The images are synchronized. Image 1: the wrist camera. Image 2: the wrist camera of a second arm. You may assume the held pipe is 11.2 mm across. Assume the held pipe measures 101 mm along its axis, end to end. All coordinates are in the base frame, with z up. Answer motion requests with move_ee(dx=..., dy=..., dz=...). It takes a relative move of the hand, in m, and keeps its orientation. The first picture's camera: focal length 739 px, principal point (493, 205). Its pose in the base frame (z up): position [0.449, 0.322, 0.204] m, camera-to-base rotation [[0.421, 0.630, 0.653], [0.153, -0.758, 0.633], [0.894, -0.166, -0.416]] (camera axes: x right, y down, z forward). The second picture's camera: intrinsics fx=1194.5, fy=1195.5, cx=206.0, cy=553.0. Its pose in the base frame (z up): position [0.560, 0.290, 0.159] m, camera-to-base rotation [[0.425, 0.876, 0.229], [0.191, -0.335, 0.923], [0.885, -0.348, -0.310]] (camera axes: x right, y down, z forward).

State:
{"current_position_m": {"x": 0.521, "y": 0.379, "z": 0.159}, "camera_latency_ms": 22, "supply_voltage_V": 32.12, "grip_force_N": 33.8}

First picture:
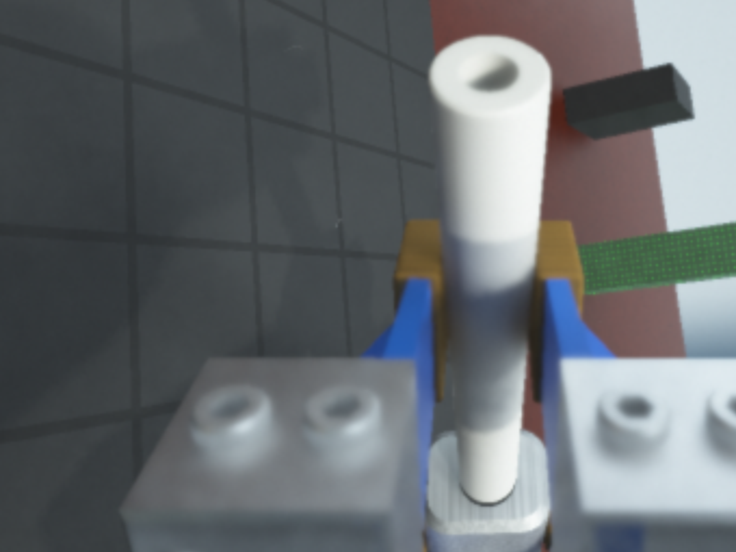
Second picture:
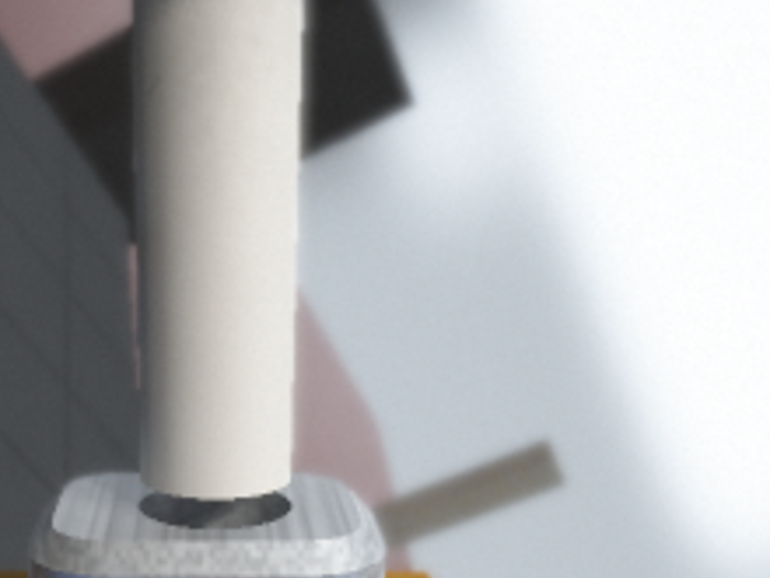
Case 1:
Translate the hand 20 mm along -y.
move_ee(dx=0.000, dy=-0.020, dz=0.000)
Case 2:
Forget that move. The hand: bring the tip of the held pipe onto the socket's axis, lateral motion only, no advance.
move_ee(dx=0.000, dy=0.000, dz=0.000)
